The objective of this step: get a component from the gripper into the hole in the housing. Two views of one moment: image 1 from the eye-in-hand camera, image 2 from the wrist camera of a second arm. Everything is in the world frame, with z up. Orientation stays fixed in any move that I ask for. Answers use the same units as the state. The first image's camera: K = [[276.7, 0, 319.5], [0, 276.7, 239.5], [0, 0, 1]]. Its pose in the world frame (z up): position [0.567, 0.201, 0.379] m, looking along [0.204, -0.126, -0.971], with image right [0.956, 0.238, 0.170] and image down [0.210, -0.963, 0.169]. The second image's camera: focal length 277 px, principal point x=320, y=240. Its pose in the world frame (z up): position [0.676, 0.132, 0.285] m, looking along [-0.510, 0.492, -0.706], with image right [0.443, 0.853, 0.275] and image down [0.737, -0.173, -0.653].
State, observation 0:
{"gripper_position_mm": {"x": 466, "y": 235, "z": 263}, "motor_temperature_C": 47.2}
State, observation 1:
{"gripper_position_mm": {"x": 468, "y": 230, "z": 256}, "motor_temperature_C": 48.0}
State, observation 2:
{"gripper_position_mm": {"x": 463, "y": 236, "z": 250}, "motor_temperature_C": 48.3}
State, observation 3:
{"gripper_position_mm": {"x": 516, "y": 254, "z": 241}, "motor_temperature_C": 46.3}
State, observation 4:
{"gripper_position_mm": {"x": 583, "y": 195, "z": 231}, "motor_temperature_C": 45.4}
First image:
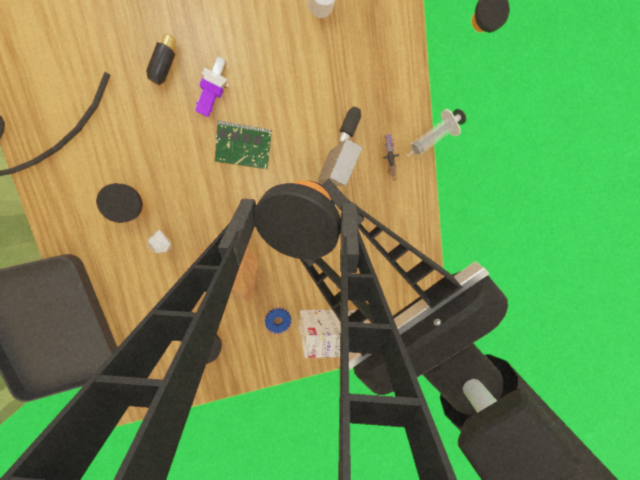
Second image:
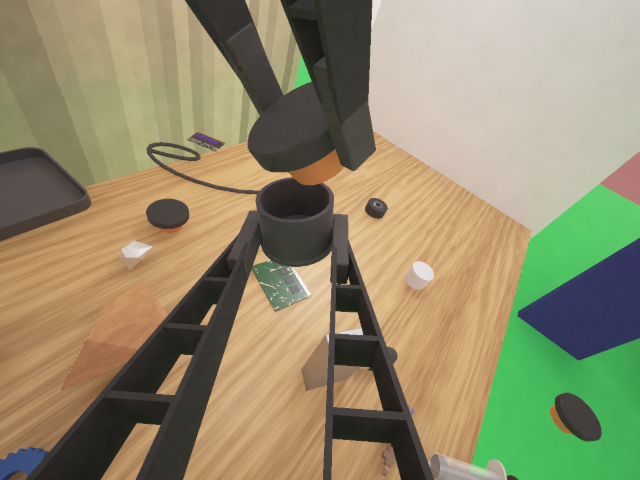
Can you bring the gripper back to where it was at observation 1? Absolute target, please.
{"x": 468, "y": 230, "z": 256}

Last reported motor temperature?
45.4 C

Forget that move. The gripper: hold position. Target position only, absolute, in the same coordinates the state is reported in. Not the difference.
{"x": 583, "y": 195, "z": 231}

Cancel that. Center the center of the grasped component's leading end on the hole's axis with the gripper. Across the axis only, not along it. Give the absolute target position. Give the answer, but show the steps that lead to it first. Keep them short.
Now at {"x": 583, "y": 195, "z": 231}
Move by {"x": 0, "y": -13, "z": -3}
x: 583 + 0 = 583
y: 195 - 13 = 182
z: 231 - 3 = 228
Answer: {"x": 583, "y": 182, "z": 228}
